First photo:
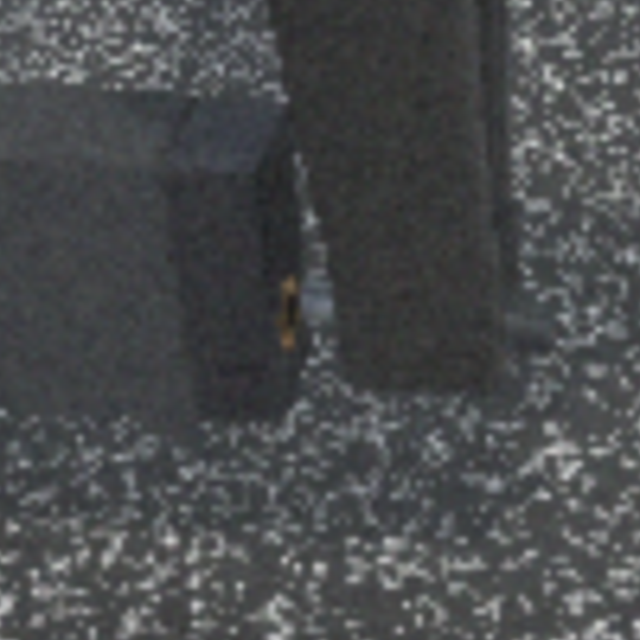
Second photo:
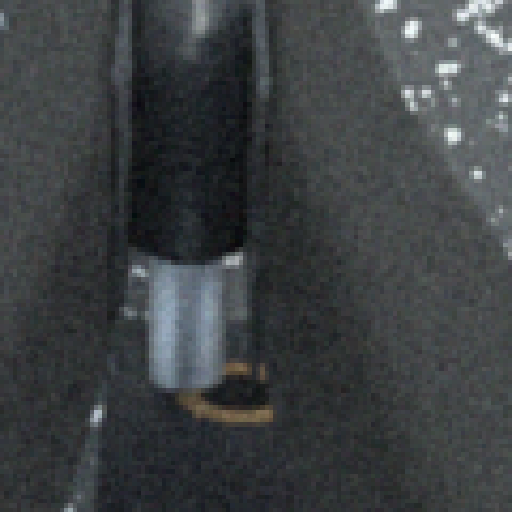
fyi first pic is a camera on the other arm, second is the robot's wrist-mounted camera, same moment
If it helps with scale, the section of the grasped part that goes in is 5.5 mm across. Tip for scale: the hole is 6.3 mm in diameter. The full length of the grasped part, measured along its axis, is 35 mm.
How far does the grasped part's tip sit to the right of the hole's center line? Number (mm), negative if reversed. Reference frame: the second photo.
-4

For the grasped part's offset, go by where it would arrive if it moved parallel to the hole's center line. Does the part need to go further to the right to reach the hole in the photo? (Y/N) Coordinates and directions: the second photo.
Y

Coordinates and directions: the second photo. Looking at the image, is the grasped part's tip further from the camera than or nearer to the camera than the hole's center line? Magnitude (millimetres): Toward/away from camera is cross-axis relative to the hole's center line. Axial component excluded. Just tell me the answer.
0 mm

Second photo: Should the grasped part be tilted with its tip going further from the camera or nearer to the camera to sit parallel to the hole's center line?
further

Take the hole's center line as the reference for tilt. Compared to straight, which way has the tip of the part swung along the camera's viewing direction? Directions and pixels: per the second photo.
Toward the camera
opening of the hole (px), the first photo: (288, 313)
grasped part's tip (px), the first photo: (298, 297)
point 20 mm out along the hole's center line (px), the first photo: (434, 323)
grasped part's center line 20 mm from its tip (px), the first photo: (441, 318)
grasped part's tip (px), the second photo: (185, 386)
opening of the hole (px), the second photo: (241, 392)
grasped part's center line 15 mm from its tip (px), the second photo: (188, 189)
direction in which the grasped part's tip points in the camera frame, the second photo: [-0.02, 0.99, 0.17]
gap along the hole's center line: 0 mm
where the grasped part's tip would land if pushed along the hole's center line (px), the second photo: (185, 390)
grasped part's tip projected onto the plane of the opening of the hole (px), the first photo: (295, 297)
